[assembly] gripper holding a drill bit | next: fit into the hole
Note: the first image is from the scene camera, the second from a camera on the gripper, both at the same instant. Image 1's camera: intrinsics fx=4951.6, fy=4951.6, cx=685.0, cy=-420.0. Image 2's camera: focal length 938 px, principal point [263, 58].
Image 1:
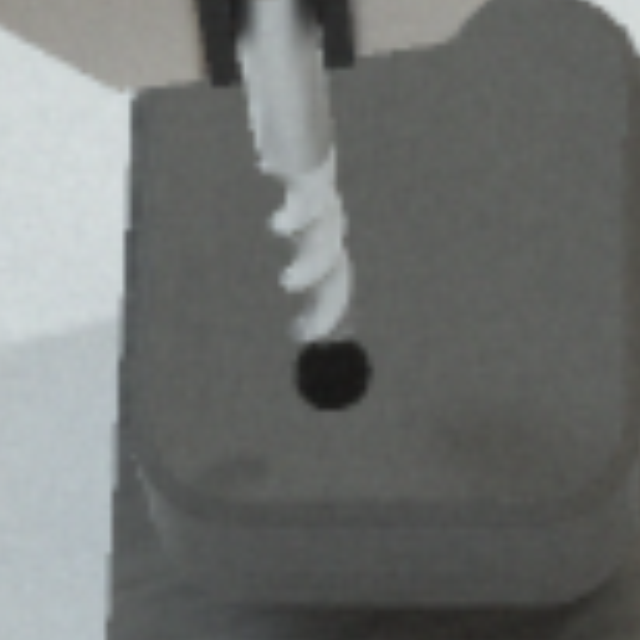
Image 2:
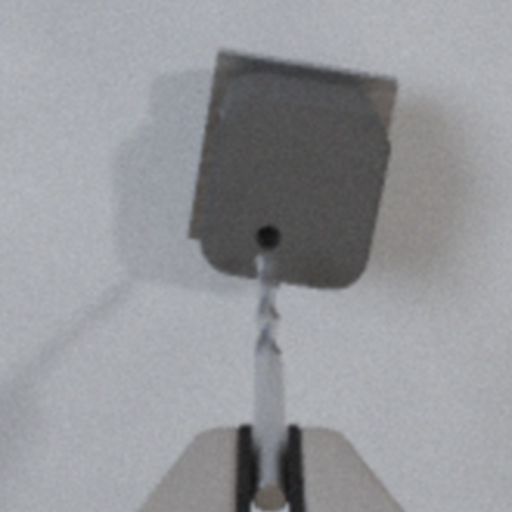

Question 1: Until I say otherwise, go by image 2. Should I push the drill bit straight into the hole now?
Yes. It's lined up and straight, so push it straight in.
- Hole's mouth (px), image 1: [332, 372]
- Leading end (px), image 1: [323, 328]
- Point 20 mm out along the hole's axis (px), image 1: [316, 267]
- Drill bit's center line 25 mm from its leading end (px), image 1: [301, 186]
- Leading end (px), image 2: [268, 259]
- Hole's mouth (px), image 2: [268, 237]
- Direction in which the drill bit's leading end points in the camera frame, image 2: [0.00, -0.22, 0.98]
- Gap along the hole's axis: 9 mm
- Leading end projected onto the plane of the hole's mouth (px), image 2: [268, 237]
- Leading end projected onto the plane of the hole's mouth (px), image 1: [330, 373]
